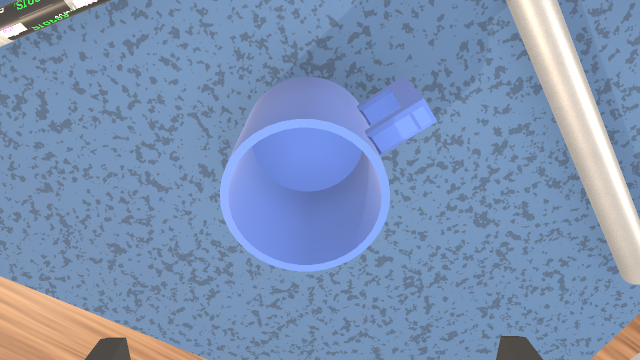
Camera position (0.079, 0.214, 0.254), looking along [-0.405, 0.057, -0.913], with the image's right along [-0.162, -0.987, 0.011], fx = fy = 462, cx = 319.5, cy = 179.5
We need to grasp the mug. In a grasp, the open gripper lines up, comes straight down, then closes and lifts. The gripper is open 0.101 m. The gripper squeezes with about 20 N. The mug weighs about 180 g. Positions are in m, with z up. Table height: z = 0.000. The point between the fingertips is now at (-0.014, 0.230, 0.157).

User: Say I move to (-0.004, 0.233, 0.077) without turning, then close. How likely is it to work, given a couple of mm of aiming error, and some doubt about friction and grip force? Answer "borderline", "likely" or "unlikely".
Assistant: likely

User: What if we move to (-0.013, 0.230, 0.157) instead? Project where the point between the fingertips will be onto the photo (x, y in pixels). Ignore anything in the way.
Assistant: (313, 347)
